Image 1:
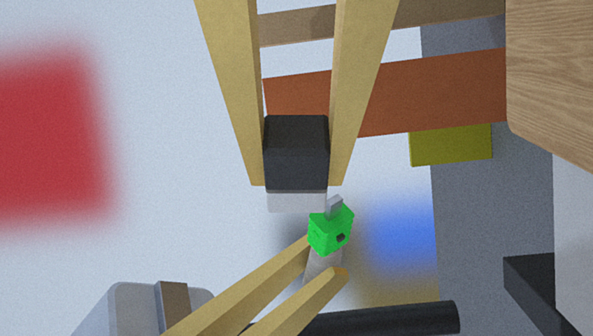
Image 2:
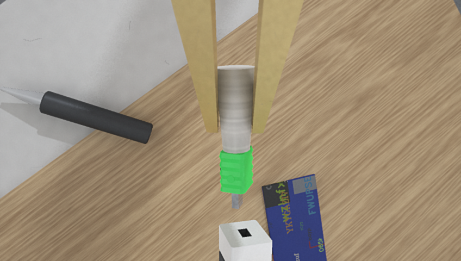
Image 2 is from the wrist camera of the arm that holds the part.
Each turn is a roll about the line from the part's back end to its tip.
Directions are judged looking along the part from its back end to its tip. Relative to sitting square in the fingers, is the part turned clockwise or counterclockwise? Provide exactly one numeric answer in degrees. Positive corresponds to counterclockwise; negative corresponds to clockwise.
-20
